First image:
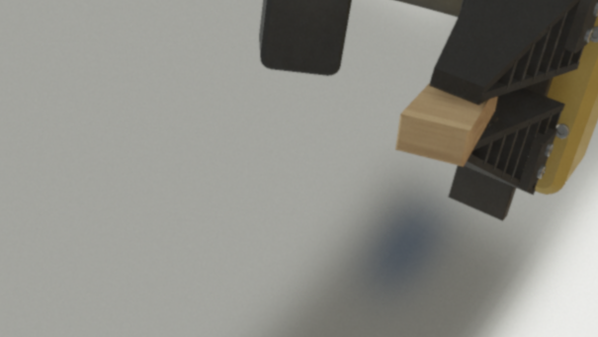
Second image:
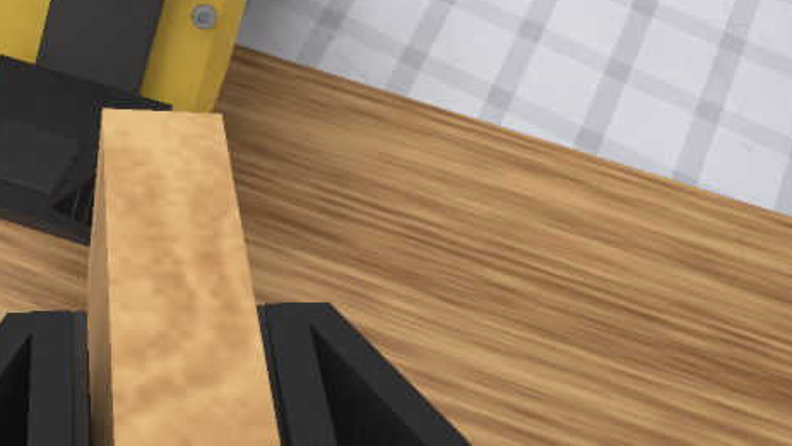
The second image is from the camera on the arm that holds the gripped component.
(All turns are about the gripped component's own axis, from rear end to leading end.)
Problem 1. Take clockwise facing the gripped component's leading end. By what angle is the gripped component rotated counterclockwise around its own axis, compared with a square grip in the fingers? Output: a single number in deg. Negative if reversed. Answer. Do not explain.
5
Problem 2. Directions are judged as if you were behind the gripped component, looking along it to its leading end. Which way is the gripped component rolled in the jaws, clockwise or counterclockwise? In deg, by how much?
5° clockwise
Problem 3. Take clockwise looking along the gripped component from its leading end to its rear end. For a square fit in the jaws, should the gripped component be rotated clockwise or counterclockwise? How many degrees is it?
5° clockwise
